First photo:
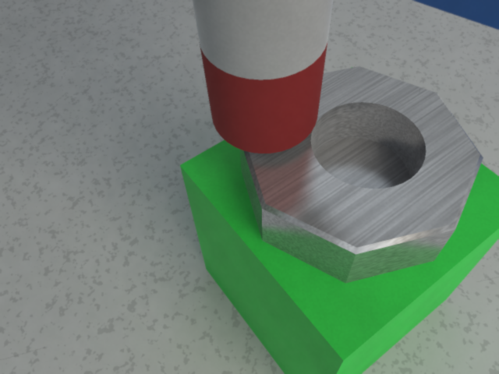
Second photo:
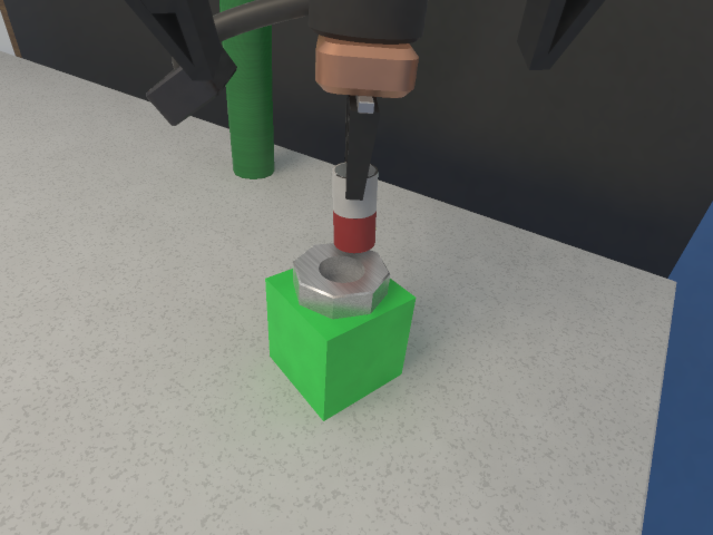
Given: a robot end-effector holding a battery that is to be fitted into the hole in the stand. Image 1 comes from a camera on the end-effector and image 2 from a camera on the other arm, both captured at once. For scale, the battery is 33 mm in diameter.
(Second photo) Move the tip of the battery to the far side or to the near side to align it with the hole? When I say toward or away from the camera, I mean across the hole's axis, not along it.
near side

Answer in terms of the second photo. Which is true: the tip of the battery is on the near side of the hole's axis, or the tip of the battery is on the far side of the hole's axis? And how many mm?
far side, 31.7 mm

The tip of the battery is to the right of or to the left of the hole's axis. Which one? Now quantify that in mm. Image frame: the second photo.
right, 8.1 mm

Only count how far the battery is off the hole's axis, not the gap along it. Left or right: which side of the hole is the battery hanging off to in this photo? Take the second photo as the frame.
right

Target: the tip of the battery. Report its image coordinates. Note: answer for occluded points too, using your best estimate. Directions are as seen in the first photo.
(264, 111)

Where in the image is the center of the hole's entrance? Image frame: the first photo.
(367, 142)

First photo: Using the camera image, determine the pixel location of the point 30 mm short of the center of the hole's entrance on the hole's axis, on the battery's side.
(389, 64)

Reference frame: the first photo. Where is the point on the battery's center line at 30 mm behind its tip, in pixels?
(263, 33)

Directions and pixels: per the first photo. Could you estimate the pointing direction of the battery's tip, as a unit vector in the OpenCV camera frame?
[0.04, 0.53, 0.85]

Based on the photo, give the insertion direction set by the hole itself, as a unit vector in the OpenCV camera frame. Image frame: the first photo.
[0.03, 0.58, 0.81]

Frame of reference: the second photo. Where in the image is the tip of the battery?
(354, 242)

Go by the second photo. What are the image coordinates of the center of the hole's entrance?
(341, 268)

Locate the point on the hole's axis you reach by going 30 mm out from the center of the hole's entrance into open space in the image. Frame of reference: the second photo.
(344, 234)

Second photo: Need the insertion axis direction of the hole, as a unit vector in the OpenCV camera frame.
[-0.07, 0.82, 0.57]

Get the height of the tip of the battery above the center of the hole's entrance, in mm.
4.1 mm

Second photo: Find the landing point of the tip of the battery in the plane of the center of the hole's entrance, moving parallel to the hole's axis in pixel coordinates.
(354, 246)

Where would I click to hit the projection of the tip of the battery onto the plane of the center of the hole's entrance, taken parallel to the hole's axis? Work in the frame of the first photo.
(264, 120)

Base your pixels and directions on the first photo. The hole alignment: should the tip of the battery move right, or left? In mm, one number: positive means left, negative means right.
-32.5

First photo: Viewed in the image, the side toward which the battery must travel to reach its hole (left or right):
Right
